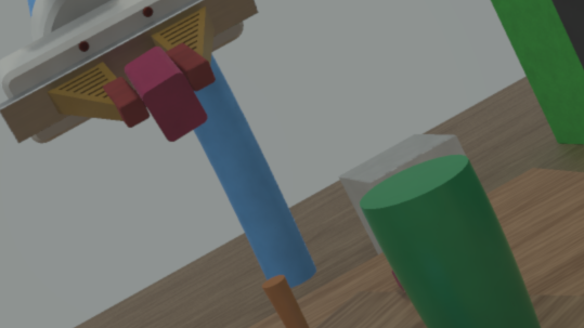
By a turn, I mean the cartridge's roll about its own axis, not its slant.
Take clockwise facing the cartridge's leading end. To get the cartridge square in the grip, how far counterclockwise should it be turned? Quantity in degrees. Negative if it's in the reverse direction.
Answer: -6
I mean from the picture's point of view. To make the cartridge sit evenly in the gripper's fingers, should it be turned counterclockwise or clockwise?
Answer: Clockwise
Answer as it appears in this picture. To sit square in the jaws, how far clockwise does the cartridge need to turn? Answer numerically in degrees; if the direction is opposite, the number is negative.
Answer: 6
